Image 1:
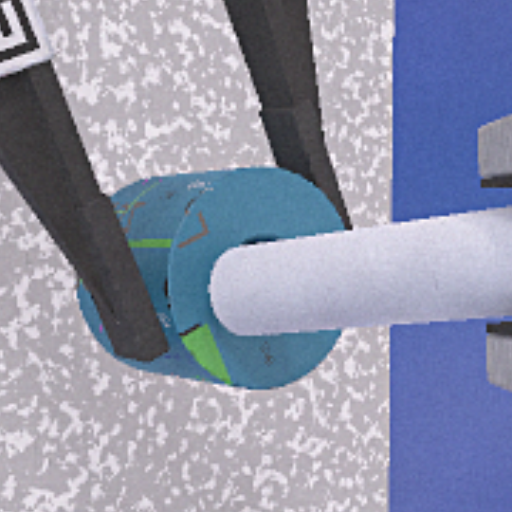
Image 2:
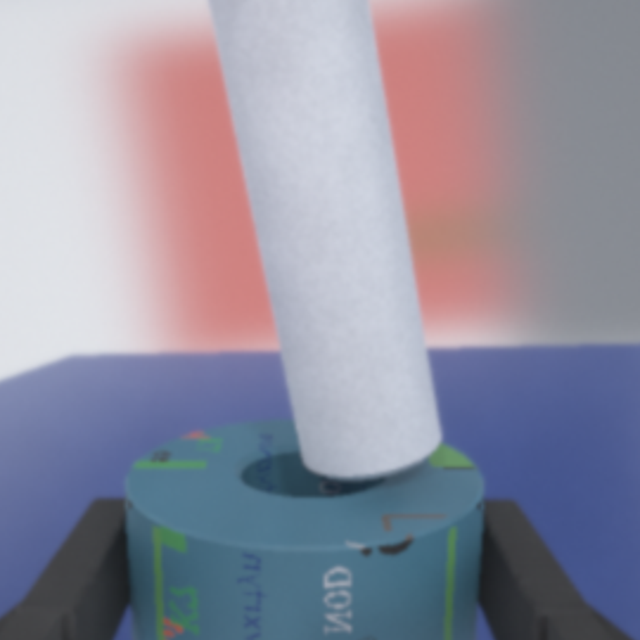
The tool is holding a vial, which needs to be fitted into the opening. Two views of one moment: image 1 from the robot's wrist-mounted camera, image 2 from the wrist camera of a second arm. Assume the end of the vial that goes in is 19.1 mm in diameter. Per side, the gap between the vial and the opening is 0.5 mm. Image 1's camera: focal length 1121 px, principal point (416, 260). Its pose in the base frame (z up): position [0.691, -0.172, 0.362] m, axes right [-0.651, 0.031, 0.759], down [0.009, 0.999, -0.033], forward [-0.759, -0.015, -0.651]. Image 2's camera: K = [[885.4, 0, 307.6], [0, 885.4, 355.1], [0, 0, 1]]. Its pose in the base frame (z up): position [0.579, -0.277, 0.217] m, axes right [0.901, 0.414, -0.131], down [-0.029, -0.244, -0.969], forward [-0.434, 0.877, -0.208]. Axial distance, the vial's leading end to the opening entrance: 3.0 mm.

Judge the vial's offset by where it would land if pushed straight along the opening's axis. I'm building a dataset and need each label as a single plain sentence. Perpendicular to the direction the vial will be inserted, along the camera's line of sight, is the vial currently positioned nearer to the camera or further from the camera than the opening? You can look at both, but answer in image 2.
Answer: It is positioned nearer to the camera.
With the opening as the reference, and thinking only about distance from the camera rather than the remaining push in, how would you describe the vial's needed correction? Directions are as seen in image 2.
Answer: Further from the camera
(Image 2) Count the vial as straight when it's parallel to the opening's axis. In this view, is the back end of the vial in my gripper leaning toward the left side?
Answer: Yes
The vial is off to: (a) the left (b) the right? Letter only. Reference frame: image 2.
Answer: b
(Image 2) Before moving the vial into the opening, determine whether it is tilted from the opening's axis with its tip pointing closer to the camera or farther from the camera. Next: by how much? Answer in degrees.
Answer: farther, 2°
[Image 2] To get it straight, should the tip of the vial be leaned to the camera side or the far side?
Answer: Lean it 2° to the camera side.
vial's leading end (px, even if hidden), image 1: (240, 291)
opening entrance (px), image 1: (266, 283)
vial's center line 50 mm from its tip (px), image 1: (424, 270)
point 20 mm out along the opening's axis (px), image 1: (321, 285)
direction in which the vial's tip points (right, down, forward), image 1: [-0.78, 0.09, 0.62]
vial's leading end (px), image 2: (372, 453)
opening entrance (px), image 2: (311, 468)
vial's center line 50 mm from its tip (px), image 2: (303, 80)
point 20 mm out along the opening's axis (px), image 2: (312, 329)
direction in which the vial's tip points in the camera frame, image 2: [0.19, 0.95, 0.24]
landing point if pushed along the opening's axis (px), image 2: (372, 474)
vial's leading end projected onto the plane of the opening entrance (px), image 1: (233, 291)
